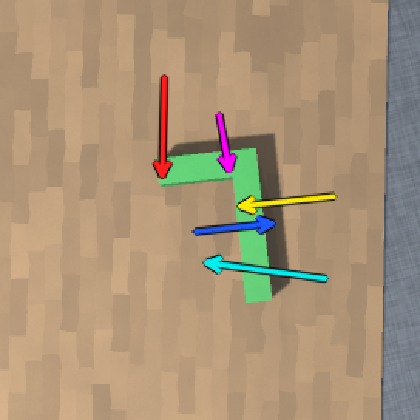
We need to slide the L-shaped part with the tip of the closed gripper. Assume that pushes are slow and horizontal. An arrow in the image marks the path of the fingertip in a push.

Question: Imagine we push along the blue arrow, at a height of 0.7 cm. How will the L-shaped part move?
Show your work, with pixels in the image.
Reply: The push goes from (195, 231) to (271, 223).
In the image, it goes mostly right.
The center of mass is at (233, 207).
The push's line passes below the center of mass.
Pushing right, below the center of mass, turns it counterclockwise.
Answer: It slides, and turns counterclockwise by about 25° (seen from above).
